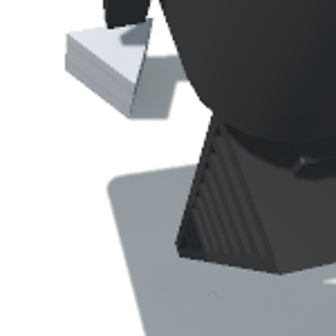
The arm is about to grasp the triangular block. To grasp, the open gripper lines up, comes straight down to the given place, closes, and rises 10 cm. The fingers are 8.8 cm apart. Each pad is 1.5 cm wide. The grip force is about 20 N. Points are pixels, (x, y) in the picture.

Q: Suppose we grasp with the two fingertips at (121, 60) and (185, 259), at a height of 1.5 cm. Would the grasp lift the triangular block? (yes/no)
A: no
